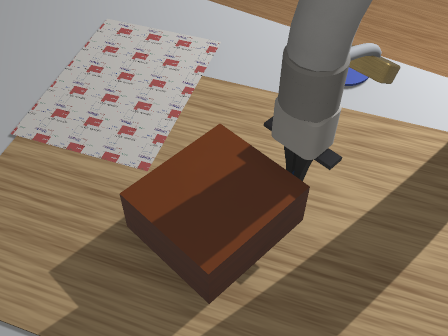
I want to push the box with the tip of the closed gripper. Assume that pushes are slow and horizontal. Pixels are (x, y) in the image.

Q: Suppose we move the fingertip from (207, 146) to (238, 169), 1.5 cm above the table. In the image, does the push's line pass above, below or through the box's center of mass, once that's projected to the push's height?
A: Above it

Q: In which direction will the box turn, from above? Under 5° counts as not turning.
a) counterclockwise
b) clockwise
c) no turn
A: b
